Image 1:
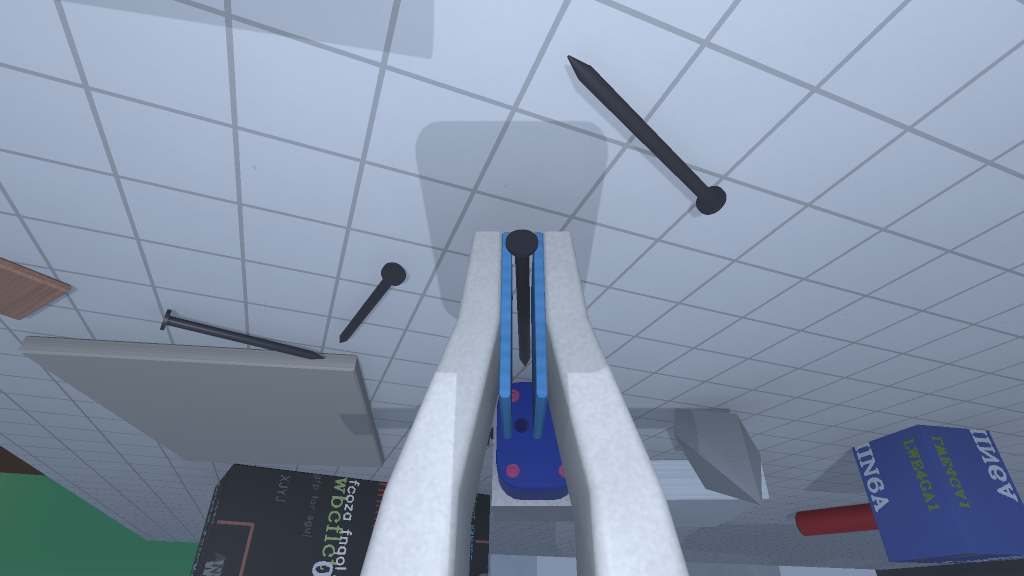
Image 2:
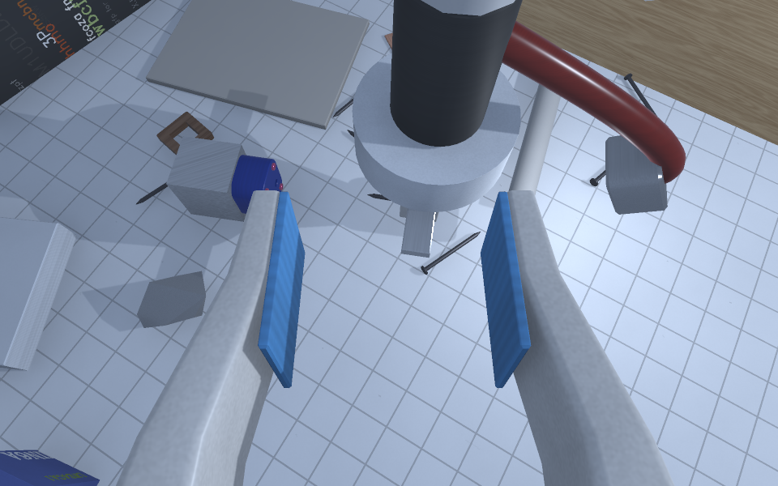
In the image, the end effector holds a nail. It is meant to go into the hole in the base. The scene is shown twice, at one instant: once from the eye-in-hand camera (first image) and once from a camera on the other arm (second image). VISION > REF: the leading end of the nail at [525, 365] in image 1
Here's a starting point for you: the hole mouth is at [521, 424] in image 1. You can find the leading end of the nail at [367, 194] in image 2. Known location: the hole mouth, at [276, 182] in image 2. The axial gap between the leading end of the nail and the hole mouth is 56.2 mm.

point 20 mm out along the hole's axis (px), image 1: [521, 404]
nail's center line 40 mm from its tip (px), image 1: [522, 257]
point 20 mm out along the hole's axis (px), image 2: [308, 187]
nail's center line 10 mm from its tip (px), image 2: [383, 197]
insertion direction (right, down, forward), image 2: [-0.99, -0.15, 0.04]
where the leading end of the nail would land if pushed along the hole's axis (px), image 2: [275, 181]
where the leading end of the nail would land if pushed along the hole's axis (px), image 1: [523, 433]
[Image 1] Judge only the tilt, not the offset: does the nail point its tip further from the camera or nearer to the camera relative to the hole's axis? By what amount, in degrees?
nearer, 6°
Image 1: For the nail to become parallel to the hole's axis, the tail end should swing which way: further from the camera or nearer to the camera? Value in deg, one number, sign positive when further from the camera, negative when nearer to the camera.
-6
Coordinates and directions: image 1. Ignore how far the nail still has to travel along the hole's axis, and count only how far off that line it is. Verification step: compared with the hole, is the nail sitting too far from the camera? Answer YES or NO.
NO
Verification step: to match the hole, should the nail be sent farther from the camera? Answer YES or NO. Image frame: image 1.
YES
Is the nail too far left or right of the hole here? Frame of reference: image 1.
right
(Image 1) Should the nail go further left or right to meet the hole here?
left
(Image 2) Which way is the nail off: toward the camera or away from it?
Toward the camera, 2.9 mm.
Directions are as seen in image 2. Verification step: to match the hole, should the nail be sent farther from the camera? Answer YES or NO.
YES
